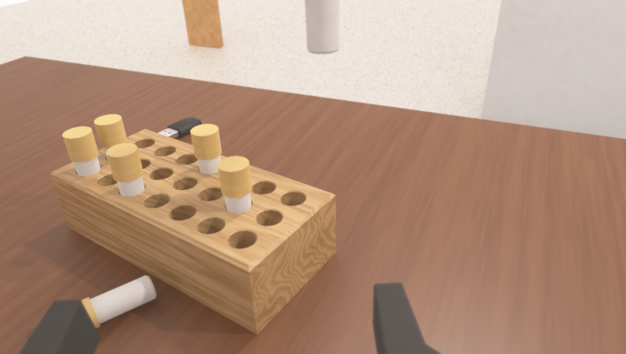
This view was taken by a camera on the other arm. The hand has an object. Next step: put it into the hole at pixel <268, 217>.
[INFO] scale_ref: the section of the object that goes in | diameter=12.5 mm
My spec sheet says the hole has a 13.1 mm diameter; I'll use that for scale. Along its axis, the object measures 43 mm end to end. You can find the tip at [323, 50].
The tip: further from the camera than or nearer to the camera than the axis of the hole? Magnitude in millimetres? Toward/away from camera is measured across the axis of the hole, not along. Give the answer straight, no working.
nearer, 10 mm

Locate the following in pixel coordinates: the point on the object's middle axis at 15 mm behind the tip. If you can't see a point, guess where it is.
[322, 8]

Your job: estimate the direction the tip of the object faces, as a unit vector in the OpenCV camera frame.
[0.04, 0.88, 0.47]

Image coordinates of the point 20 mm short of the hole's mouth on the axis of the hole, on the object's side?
[265, 182]

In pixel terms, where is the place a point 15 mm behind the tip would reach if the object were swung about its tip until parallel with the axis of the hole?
[323, 9]

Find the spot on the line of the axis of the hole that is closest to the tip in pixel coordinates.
[253, 45]

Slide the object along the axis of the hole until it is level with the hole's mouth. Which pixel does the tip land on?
[326, 226]
